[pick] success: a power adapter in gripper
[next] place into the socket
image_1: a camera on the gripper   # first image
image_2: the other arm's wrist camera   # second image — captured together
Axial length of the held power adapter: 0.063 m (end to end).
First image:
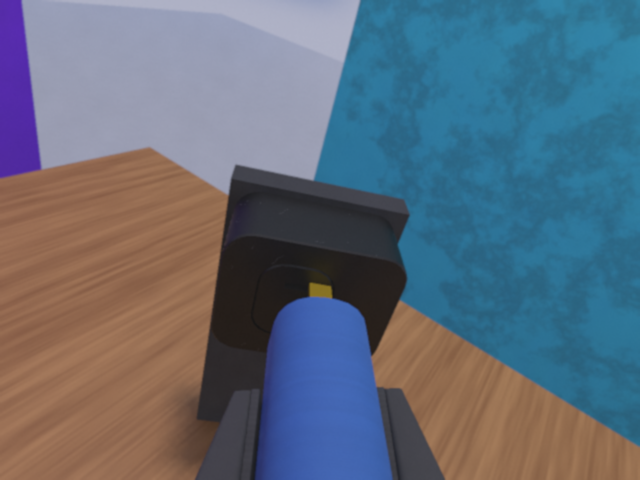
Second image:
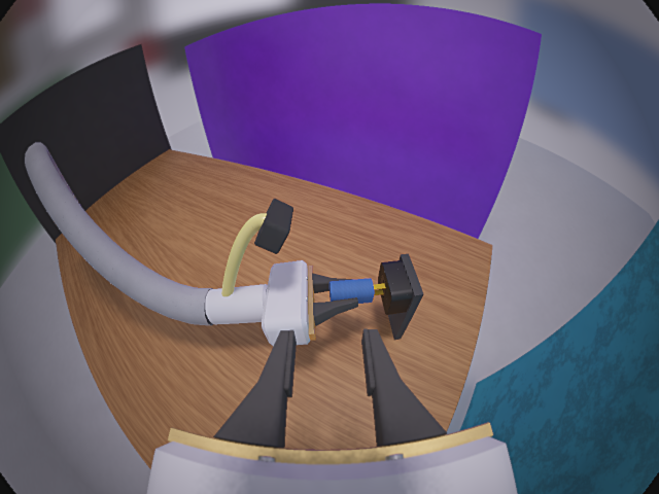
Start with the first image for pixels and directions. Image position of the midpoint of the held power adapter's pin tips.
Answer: [314, 302]

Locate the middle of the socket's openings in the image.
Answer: [291, 303]

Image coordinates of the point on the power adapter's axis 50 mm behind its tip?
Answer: [319, 465]

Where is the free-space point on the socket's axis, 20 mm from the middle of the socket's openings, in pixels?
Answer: [289, 355]

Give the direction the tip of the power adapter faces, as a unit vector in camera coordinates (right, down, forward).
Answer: [-0.03, -0.52, 0.85]

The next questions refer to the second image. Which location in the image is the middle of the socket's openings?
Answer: [383, 285]

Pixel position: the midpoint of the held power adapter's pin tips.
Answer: [384, 289]

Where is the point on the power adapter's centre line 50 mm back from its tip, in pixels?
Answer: [341, 293]

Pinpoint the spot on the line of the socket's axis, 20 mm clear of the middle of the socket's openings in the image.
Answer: [366, 287]

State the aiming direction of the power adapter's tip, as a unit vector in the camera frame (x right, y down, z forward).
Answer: [1.00, -0.06, 0.06]

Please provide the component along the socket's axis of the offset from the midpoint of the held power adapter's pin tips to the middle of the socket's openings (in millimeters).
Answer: 0.4 mm

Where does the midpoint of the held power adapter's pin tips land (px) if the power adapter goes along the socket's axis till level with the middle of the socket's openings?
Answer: [384, 289]

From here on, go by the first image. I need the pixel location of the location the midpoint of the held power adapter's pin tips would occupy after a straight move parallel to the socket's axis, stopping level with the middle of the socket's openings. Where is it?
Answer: [314, 301]

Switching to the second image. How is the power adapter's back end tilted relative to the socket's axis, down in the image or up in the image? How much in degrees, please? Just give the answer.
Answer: Up, 1°

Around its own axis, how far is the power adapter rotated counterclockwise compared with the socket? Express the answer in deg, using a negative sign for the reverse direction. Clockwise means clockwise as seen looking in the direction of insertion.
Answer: 0

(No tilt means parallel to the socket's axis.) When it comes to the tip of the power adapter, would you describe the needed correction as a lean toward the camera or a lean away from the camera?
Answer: Toward

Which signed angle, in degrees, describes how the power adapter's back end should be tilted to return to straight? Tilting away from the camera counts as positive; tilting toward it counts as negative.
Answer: +2°

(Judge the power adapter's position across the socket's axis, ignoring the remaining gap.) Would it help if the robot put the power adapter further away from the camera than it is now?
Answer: Yes

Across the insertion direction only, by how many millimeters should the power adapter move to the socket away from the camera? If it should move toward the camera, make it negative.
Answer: +5.2 mm

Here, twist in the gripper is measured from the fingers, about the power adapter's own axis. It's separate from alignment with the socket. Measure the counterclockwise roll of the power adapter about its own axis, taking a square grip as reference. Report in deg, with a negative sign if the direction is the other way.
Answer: -14
